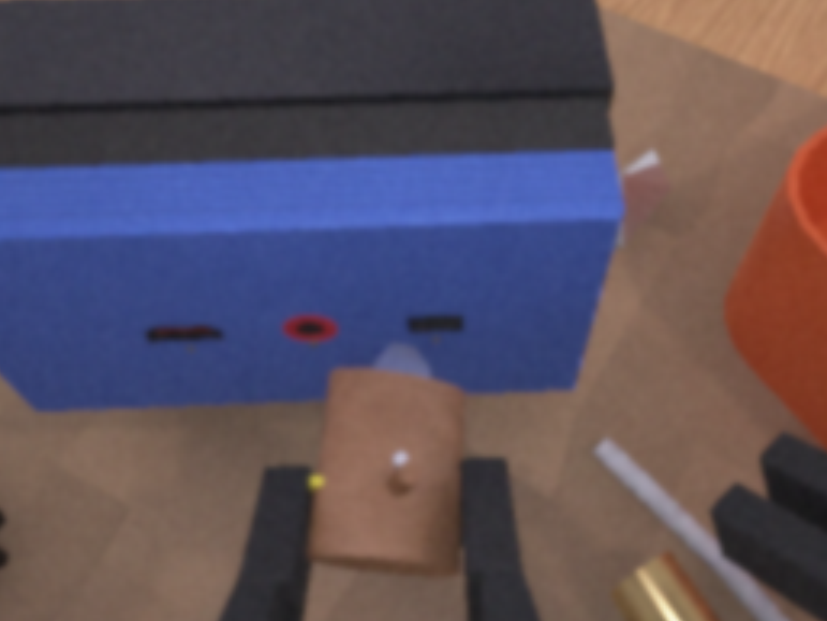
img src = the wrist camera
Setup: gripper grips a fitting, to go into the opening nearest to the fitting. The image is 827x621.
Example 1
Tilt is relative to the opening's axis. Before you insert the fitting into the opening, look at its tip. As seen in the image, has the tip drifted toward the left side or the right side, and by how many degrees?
The right side, 5 degrees
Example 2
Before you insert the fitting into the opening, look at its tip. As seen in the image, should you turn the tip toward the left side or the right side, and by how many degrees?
The left side, 5 degrees
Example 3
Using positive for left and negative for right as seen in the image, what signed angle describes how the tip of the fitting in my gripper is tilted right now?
-5°
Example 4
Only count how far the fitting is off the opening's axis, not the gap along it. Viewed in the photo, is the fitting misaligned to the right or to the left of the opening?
Left
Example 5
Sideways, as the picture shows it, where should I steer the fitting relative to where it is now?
Further right
